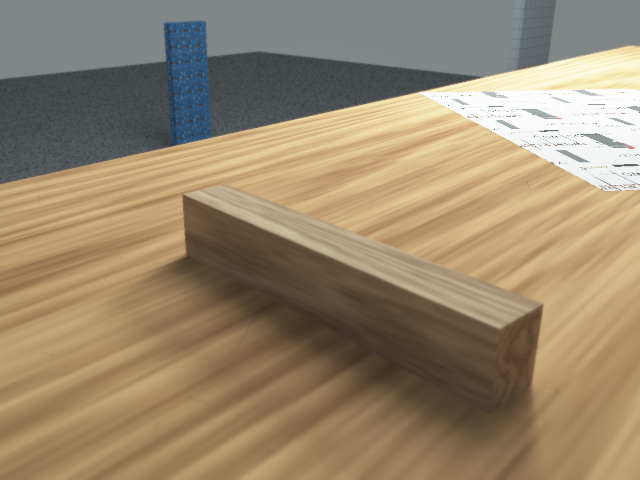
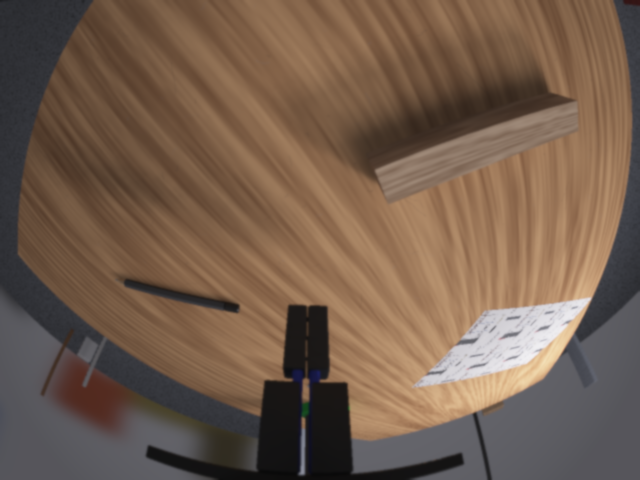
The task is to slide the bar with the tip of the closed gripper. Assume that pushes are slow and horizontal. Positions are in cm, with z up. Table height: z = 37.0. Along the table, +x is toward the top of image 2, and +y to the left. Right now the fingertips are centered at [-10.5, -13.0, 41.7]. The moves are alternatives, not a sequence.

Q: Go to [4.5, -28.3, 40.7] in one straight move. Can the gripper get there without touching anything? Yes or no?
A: Yes

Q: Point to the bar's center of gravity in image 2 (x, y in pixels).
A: [489, 135]

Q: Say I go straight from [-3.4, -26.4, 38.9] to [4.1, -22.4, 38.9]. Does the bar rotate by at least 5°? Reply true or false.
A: true

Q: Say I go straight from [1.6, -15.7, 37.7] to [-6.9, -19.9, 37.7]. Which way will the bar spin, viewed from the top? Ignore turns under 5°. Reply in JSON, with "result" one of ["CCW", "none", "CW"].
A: {"result": "CCW"}

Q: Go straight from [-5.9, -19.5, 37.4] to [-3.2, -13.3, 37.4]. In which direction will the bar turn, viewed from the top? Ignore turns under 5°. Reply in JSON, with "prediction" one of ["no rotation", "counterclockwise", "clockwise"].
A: {"prediction": "clockwise"}

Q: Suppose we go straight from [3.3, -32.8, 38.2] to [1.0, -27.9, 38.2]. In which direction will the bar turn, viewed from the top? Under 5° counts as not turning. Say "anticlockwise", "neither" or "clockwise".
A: neither

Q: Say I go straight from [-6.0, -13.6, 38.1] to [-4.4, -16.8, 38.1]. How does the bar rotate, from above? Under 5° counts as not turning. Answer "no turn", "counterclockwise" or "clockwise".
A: no turn
